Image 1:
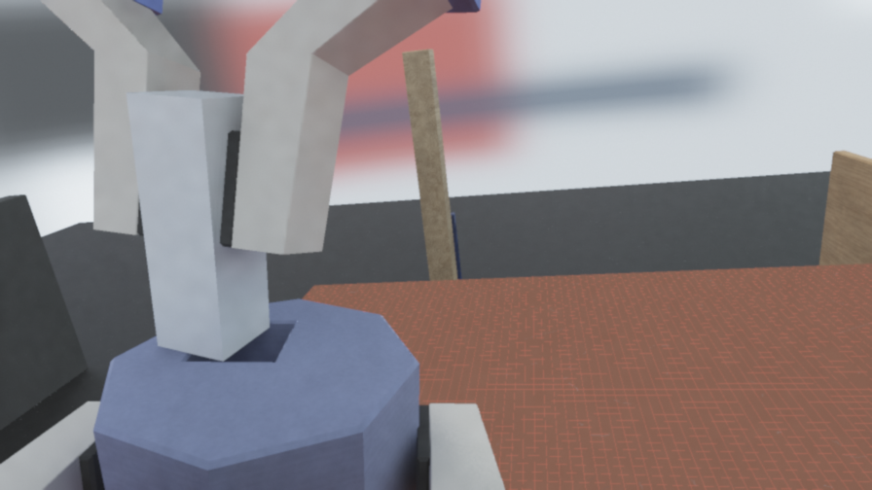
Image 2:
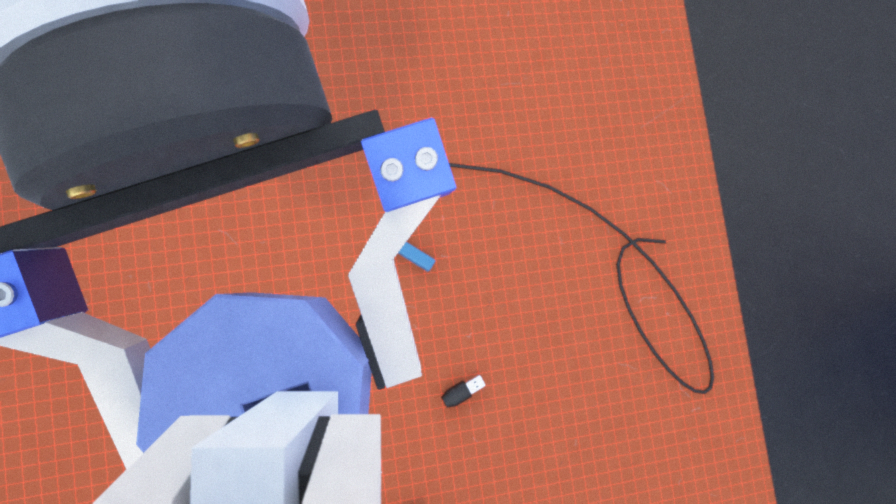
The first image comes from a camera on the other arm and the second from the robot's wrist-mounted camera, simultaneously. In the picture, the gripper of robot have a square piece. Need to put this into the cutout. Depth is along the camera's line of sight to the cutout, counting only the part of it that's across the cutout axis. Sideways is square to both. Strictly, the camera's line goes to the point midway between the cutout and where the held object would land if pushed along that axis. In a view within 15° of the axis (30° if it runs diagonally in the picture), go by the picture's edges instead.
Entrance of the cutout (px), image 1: [243, 339]
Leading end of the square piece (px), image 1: [216, 336]
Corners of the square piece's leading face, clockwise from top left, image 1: [157, 345], [210, 314], [269, 327], [223, 361]
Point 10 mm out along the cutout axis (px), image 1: [238, 284]
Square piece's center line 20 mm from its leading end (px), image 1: [206, 223]
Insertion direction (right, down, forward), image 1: [-0.02, 0.95, 0.31]
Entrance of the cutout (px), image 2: [284, 427]
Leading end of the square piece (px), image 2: [307, 422]
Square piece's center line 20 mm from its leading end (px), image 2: [279, 451]
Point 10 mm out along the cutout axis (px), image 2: [271, 440]
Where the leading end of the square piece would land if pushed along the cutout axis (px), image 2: [307, 421]
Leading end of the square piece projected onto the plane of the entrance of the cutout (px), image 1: [216, 337]

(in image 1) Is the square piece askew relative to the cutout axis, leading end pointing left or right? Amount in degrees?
1 degree left

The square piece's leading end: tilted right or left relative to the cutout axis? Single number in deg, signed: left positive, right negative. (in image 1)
1

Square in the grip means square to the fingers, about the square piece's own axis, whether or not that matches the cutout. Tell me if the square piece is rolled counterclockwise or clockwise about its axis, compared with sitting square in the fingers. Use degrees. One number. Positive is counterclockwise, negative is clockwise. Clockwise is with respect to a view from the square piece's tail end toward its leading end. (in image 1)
0

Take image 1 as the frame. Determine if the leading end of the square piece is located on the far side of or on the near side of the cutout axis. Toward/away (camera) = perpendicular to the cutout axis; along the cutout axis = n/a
Far side

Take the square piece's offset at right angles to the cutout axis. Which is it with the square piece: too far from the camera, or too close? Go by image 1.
Too far from the camera, 2.1 mm.

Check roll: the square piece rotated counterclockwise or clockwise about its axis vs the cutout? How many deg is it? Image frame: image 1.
19 degrees clockwise

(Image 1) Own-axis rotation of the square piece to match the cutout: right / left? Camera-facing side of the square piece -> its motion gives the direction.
Right

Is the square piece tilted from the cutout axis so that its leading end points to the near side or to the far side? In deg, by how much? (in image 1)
1 degree to the far side

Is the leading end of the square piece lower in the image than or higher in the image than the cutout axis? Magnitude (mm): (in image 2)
1.1 mm higher

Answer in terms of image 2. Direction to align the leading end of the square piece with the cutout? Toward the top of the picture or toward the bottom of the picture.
Down
